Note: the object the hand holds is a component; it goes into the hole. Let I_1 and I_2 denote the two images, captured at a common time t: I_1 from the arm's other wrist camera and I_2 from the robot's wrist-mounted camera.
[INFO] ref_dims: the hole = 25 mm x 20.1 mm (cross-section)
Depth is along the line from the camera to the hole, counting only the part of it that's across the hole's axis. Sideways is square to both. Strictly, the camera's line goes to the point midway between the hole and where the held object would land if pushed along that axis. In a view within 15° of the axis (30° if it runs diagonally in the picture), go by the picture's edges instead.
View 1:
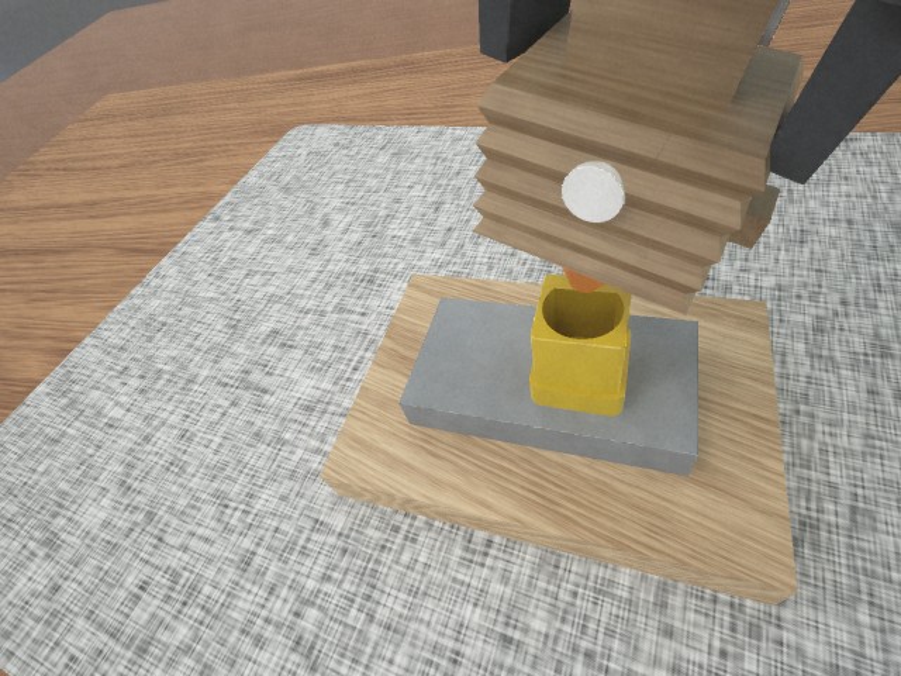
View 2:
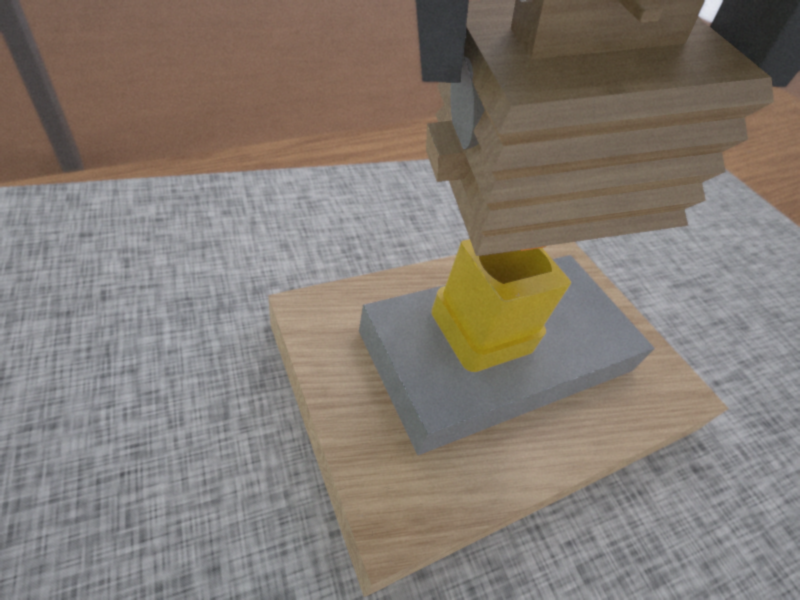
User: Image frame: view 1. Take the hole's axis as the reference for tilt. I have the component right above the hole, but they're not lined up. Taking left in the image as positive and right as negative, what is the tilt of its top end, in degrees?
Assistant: -10.9°
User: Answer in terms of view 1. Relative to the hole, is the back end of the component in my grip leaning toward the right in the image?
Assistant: Yes
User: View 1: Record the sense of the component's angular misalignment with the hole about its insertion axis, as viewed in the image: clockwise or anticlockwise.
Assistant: clockwise
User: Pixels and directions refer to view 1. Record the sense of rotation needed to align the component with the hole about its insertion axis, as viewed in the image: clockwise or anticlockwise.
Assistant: anticlockwise
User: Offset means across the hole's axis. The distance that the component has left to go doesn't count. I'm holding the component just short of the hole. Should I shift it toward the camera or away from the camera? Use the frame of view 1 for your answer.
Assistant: I should shift it toward the camera.
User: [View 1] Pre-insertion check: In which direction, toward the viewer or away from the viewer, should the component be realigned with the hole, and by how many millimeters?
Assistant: Toward the viewer, 2.0 mm
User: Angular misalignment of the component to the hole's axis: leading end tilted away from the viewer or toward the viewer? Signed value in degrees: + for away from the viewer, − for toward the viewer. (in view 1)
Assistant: 0.6
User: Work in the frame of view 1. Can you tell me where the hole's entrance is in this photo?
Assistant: (582,308)
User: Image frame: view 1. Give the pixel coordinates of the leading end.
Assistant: (583,281)
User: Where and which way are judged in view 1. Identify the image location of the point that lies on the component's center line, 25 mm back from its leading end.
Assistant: (604,215)
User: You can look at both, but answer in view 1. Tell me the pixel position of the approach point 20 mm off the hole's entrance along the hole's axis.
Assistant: (583,261)
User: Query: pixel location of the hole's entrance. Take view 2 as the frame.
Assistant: (515,261)
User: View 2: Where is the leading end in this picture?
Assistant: (530,242)
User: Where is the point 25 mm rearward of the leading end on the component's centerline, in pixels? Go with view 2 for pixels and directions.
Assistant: (550,178)
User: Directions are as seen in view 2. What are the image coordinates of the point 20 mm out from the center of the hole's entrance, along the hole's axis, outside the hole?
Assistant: (538,214)
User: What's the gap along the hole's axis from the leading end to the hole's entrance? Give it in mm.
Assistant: 10.1 mm
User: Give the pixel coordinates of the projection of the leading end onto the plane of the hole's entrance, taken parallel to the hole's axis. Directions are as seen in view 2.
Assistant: (518,265)
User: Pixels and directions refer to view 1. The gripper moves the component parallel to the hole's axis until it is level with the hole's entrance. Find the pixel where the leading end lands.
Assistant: (583,303)
